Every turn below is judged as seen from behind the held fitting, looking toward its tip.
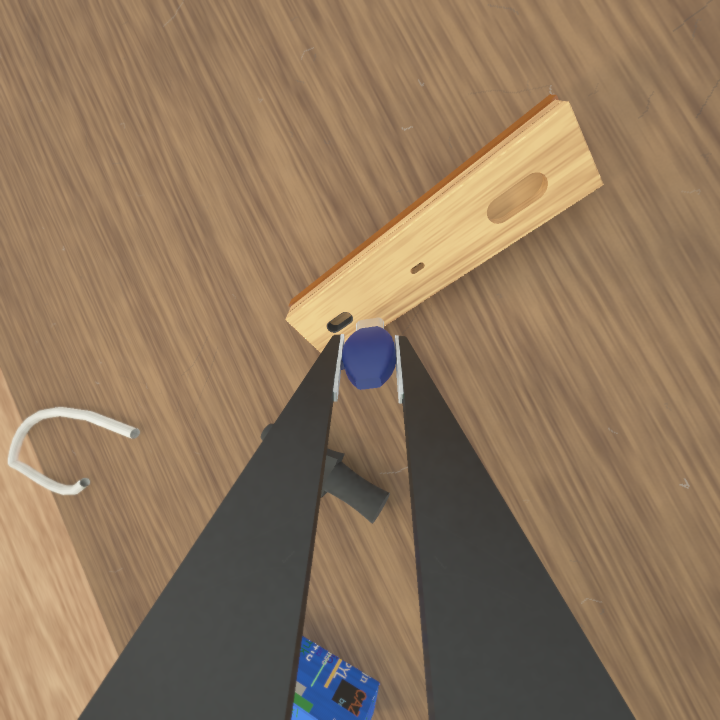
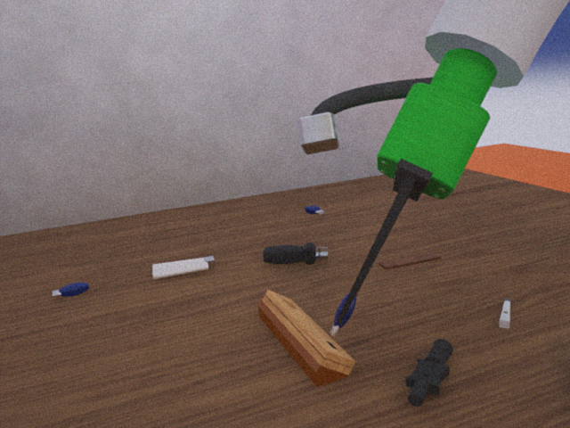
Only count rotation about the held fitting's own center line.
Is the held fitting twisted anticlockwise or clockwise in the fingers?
anticlockwise
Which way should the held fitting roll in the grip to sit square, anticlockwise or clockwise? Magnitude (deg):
clockwise, 11 degrees
